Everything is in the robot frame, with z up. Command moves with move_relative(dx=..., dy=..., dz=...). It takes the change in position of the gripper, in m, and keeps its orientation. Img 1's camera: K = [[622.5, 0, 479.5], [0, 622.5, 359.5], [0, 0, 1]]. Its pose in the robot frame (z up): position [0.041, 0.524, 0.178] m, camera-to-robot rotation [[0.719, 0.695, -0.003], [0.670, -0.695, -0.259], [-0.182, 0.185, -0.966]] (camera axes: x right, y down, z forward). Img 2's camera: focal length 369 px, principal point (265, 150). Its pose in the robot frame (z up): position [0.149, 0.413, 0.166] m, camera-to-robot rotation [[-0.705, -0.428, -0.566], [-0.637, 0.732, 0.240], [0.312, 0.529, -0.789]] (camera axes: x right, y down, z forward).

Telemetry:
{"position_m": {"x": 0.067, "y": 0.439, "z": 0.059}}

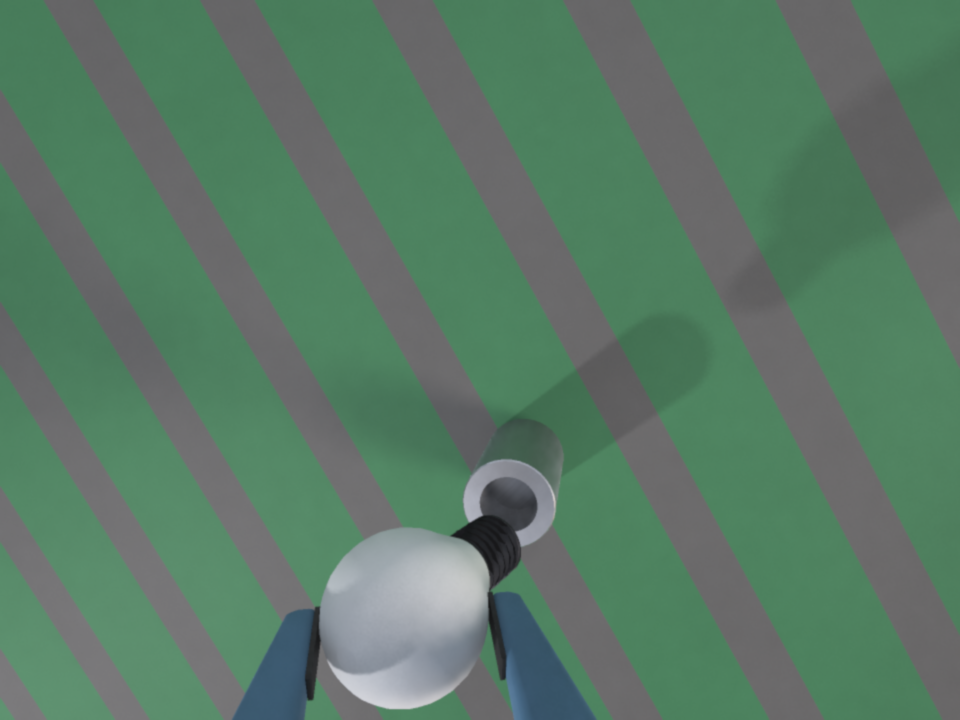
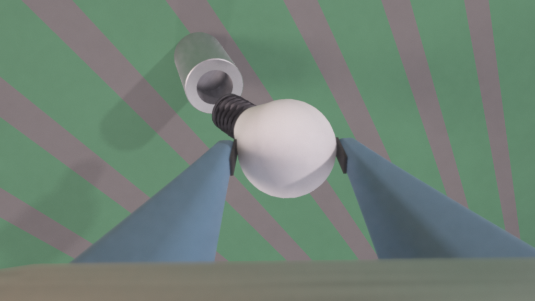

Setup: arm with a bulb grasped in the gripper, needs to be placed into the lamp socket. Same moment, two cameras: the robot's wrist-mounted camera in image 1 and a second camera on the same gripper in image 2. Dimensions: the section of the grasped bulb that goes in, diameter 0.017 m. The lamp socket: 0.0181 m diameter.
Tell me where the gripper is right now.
{"x": 0.067, "y": 0.439, "z": 0.059}

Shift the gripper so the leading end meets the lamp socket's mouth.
move_relative(dx=0.000, dy=0.000, dz=-0.026)
